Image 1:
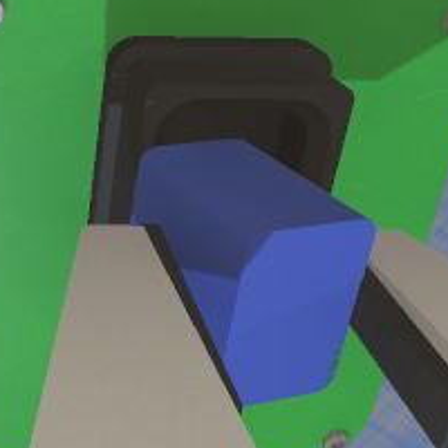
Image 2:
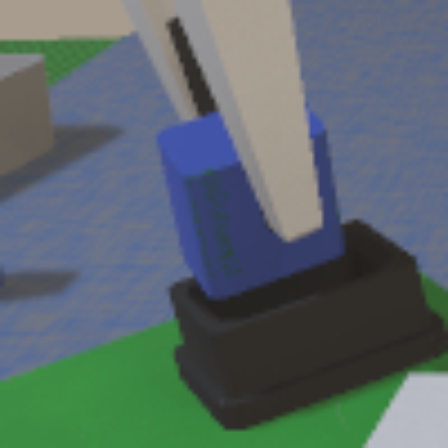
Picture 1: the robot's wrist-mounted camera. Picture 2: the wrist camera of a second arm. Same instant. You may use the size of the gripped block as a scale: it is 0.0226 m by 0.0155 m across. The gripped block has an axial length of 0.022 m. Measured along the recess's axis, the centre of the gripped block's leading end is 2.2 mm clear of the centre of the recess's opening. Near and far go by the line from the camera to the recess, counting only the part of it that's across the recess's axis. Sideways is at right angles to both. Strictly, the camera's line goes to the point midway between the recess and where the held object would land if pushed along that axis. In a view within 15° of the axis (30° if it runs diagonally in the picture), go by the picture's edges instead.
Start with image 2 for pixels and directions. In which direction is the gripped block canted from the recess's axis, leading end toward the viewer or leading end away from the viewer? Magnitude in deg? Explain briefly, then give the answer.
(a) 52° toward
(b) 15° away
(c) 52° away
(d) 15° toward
If it were straight, the gripped block would be seen about 70° from end-on
It's seen about 55° from end-on
Its rear end leans 70 - 55 = 15° toward the viewer, so its leading end points away from the viewer
Answer: b

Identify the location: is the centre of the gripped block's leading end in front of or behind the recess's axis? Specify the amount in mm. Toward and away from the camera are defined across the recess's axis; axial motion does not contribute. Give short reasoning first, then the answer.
Image 2: leading end at (263, 252), recess at (289, 274)
Image 1: leading end at (183, 222), recess at (229, 205)
Let g be the gap along the axis, d the offset away from image 2's camera, and s the offset to the right in image 2
s ≈ -3.0 mm
In image 2 it looks 4.2 mm out along the axis: 0.94 g + 0.35 d = 4.2
In image 1 it looks -1.4 mm out along the axis: 0.55 g - 0.67 d - 0.49 s = -1.4
Solving: g = 2.2 mm, d = 6.1 mm
Answer: 6.1 mm behind

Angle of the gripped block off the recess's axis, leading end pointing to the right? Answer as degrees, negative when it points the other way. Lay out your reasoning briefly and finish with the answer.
Leading end at (263, 252)
10 mm back along its center line: (252, 199)
If it were straight, that would be at (247, 192)
The difference has a component of 3.8 px to the right
At about 6.59 px/mm, that's 3.8 / 6.59 = 0.6 mm
Its rear end leans asin(0.6 / 10) = 3° that way, so its leading end points to the left
Answer: -3
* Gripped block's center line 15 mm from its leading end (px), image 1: (253, 283)
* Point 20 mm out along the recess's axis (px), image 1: (291, 288)
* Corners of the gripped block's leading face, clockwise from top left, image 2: (178, 252), (311, 205), (349, 253), (212, 302)
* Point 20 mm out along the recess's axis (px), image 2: (257, 151)
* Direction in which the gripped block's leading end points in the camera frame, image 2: [0.11, 0.80, 0.58]
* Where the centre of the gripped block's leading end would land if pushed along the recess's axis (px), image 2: (266, 265)
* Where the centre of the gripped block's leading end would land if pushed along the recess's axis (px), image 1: (178, 214)

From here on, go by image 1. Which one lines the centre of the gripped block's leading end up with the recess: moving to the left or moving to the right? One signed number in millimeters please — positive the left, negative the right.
-6.1
